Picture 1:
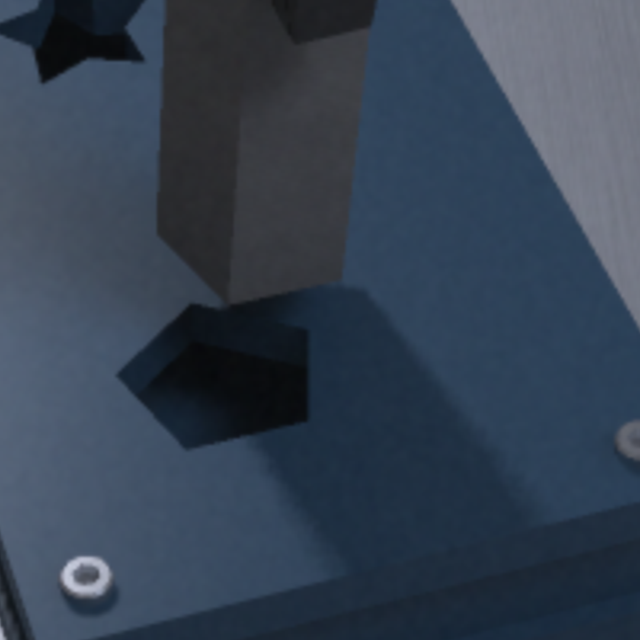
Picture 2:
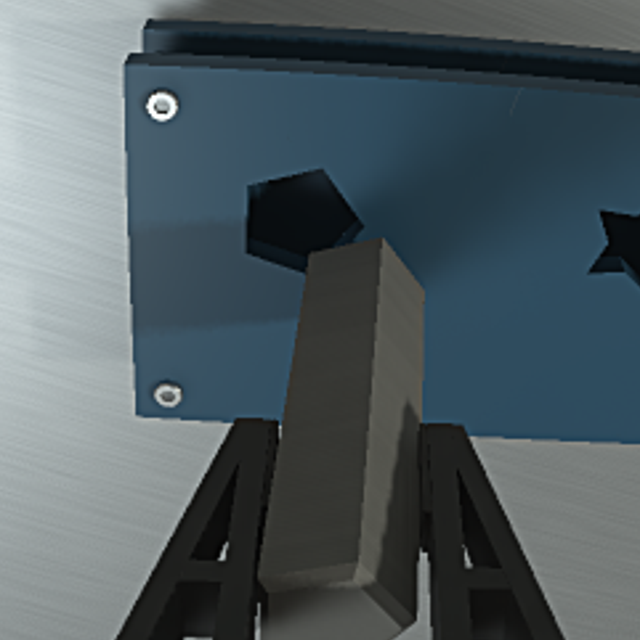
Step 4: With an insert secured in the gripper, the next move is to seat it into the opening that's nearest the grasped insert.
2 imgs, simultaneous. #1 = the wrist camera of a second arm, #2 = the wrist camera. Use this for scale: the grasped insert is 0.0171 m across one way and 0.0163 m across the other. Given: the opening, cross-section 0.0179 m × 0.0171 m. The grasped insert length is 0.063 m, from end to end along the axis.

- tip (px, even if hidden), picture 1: (256, 245)
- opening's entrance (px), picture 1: (222, 374)
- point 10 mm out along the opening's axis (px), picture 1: (219, 293)
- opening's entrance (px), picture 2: (299, 223)
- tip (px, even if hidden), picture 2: (361, 282)
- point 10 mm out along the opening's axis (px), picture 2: (295, 257)
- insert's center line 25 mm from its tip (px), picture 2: (350, 392)
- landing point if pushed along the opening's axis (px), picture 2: (361, 264)
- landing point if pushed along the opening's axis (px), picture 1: (257, 288)

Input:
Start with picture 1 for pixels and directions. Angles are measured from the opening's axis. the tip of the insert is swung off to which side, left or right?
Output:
left

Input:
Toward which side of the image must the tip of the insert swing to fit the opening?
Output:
Right

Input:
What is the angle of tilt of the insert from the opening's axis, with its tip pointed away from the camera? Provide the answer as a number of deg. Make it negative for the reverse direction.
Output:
1

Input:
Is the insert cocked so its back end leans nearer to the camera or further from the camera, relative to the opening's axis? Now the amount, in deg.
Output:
nearer, 1°

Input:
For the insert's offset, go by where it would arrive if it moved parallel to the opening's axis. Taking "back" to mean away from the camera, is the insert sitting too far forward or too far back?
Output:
too far back

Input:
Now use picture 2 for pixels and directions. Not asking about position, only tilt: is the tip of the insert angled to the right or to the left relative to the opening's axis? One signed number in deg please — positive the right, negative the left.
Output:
2

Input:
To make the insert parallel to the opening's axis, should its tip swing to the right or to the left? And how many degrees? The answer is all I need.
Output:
left, 2°
